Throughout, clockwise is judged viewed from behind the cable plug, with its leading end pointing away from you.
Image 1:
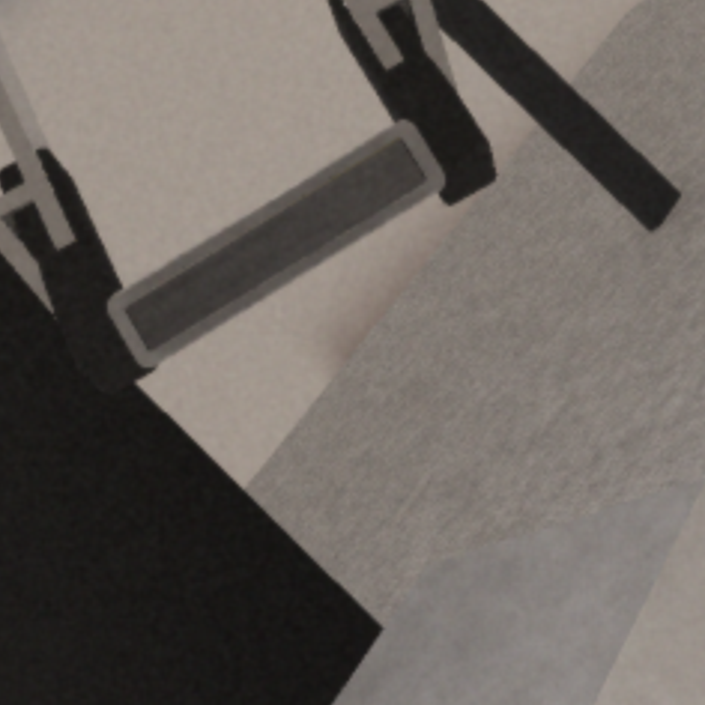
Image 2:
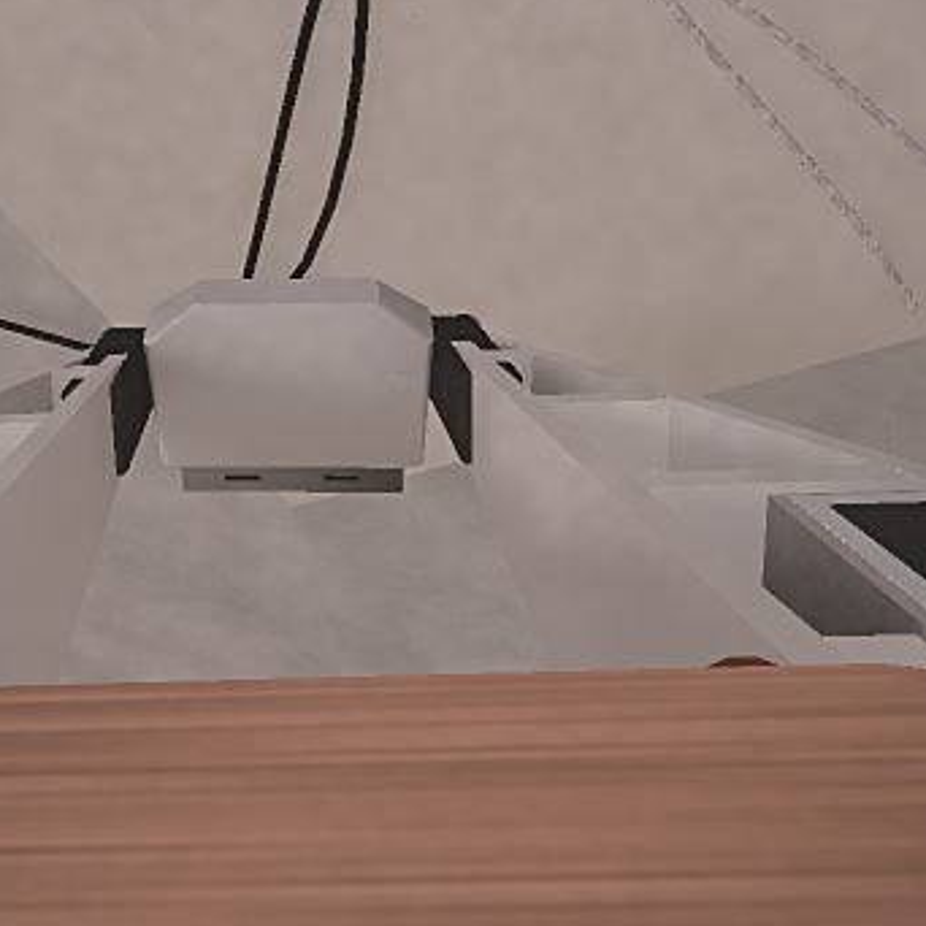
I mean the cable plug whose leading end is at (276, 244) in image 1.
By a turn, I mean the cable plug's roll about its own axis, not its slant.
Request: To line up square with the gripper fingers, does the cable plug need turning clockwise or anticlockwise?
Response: anticlockwise

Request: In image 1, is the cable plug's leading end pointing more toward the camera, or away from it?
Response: toward
